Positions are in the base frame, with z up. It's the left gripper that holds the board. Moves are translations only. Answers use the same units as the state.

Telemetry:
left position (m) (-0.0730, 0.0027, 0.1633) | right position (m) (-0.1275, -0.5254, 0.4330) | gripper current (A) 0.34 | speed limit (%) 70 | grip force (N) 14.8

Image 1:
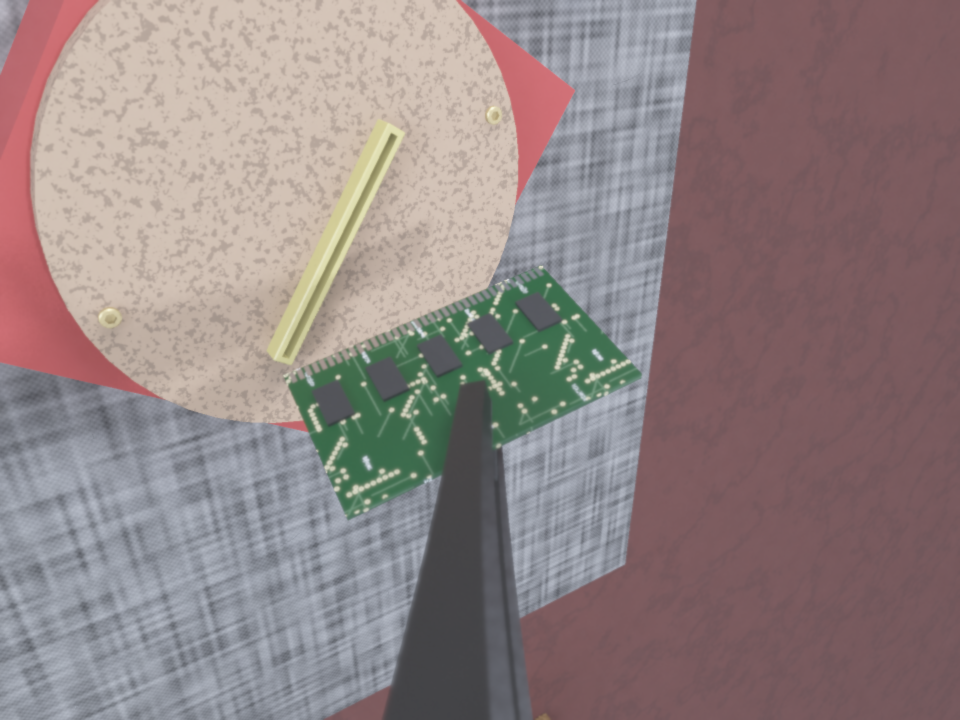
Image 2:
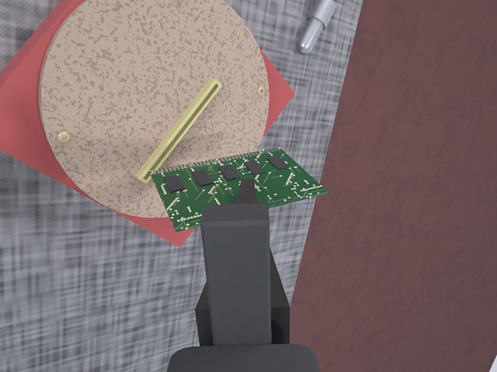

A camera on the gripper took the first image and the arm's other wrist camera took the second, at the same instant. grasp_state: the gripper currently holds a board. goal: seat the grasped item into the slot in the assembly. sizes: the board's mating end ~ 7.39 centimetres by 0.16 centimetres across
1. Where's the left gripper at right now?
(-0.0730, 0.0027, 0.1633)
